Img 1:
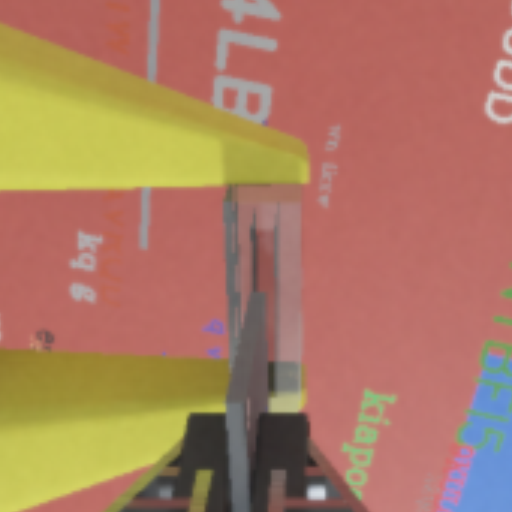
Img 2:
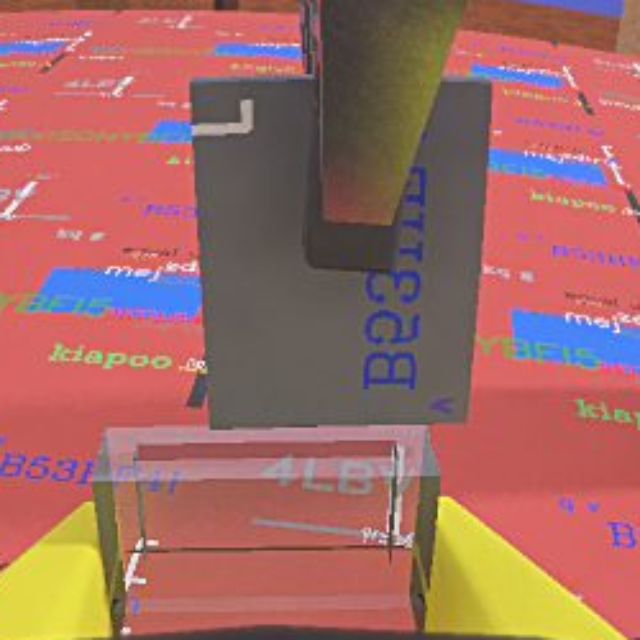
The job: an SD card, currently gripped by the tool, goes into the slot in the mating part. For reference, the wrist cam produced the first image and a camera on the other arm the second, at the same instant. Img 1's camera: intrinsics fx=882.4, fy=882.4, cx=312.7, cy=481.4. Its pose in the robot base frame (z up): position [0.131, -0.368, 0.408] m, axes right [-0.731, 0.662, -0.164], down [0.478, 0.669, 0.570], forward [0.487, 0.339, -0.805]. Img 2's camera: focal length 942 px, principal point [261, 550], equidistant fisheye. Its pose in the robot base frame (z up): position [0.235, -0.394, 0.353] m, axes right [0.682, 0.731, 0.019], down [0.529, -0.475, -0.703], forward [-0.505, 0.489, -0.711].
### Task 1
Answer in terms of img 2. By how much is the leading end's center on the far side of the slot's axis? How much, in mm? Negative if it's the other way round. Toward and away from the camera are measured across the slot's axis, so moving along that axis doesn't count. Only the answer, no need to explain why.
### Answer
-0.1
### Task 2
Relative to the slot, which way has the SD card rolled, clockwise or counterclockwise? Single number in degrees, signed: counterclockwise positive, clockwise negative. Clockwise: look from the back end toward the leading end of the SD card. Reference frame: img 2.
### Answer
1
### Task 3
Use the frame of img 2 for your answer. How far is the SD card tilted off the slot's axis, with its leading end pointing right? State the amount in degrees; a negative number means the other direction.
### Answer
1
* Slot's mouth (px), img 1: [263, 318]
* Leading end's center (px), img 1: [260, 372]
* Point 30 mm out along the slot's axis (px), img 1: [250, 424]
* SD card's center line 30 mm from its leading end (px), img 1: [241, 488]
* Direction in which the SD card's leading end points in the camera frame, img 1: [0.02, -0.54, 0.84]
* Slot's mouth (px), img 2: [265, 450]
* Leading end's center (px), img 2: [338, 421]
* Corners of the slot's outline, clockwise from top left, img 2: [136, 444], [394, 440], [399, 456], [133, 461]
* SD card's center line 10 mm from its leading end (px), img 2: [340, 323]
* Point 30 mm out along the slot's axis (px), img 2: [260, 134]
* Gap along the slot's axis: 3.2 mm
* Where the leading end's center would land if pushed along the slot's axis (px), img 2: [337, 451]
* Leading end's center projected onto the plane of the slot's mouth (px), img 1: [262, 362]
